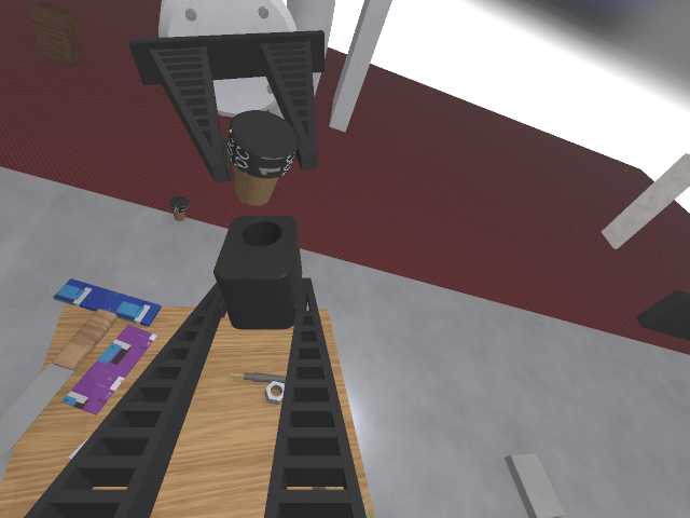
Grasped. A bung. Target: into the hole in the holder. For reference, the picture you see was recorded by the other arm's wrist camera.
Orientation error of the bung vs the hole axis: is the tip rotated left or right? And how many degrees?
left, 14.9°
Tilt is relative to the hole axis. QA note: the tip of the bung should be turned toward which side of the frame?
Right
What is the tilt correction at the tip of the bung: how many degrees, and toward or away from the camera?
17.6° toward the camera
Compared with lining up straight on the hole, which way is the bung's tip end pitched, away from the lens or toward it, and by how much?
Away from the lens, 17.6°
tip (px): (253,192)
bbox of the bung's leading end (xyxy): [235, 179, 270, 205]
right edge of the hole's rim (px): (281,230)
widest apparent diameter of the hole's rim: 40 px
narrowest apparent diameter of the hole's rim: 25 px
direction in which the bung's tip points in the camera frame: [-0.33, 0.53, 0.78]
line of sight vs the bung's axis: 42.9°
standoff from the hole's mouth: 21.0 mm
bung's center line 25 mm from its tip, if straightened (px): (241,130)
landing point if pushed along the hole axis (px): (261,233)
